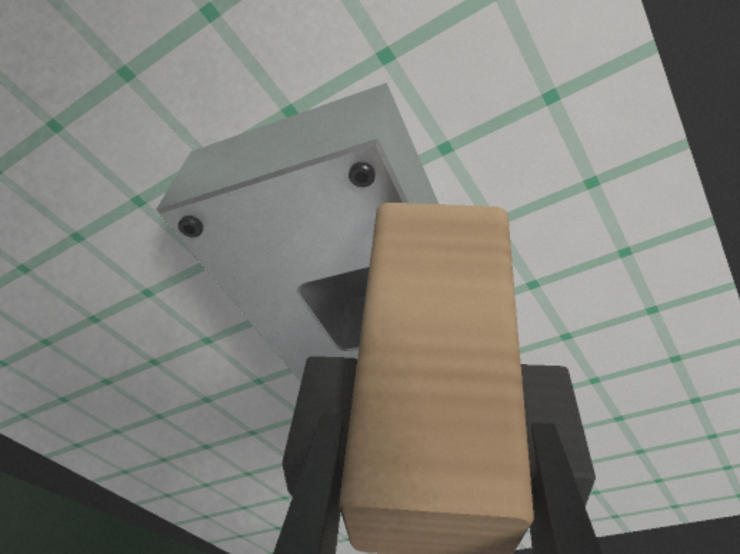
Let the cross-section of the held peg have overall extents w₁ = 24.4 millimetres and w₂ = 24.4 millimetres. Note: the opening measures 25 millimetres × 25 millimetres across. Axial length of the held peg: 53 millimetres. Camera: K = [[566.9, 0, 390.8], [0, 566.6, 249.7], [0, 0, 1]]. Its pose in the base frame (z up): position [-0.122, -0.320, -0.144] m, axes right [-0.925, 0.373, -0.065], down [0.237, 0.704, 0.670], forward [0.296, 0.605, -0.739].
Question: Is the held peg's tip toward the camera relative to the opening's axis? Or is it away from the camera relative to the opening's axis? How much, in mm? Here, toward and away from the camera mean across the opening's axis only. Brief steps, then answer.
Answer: Tip at (439, 246), opening at (365, 310)
Gap along the axis ≈ 4.6 mm
Pushed straight in, it lands at (439, 231)
Its miss has a component of 84.7 px toward the camera
Scale that way ≈ 3.24 px/mm
Offset = 84.7 / 3.24 = 26.1 mm
So: 26.1 mm toward

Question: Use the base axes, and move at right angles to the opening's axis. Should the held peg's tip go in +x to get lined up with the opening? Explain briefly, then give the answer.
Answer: Move right ≈ -14.9 mm, along [-0.91, 0.42, 0.00]
Move away from the camera ≈ 26.2 mm, along [0.42, 0.91, 0.00]
x: -14.9 × -0.91 + 26.2 × 0.42 = 24.6 mm
So: Yes

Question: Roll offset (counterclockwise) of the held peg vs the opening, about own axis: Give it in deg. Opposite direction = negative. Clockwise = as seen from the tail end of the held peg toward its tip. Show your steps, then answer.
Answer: Across its tip, its midline runs from (381, 243) to (498, 248)
Matched to the opening, that would run from (385, 257) to (497, 234)
So it's rolled about 21° clockwise
So: -21

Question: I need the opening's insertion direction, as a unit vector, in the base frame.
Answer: [0.00, 0.00, -1.00]

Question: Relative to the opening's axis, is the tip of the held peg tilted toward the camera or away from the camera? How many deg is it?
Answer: 7° toward

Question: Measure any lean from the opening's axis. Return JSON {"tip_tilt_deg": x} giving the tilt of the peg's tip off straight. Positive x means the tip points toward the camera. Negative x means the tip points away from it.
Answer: {"tip_tilt_deg": 7}
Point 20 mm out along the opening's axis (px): (355, 382)
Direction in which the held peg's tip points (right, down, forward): [0.07, -0.76, 0.65]
